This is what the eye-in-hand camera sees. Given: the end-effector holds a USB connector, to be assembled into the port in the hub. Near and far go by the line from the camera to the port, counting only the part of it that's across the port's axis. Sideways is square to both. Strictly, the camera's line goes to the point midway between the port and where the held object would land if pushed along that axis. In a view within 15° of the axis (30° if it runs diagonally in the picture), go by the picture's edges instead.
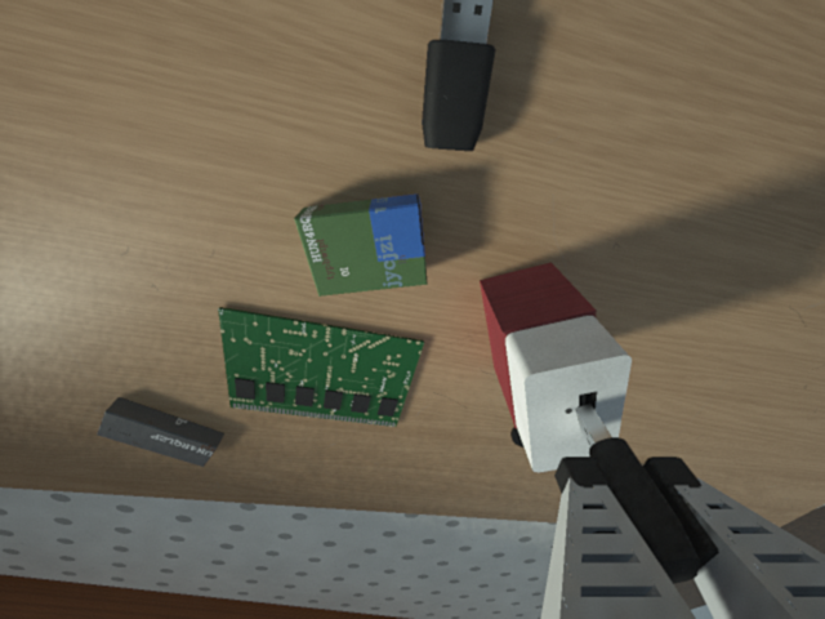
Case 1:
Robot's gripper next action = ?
Roll the USB connector 10° clockwise, as seen from its tail end. Move the USB connector 2 mm right and 4 mm towards the camera. Then guide it straight in.

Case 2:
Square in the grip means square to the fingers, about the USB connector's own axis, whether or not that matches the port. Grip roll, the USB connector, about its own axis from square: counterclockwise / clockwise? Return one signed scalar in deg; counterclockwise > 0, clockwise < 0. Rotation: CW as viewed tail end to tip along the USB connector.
25

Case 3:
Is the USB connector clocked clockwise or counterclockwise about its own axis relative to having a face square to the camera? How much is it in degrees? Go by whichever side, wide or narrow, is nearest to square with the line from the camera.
clockwise, 9°
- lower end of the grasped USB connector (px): [585, 417]
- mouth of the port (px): [587, 406]
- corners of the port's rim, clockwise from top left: [579, 394], [597, 390], [594, 418], [577, 421]
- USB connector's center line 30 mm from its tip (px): [655, 534]
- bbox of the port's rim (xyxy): [577, 390, 597, 421]
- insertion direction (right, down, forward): [-0.03, -0.56, 0.83]
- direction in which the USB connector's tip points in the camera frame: [-0.04, -0.55, 0.83]

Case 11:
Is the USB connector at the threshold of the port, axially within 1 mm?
yes
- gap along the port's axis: 0 mm
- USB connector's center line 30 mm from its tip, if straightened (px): [654, 535]
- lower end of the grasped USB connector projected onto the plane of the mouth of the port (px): [585, 416]
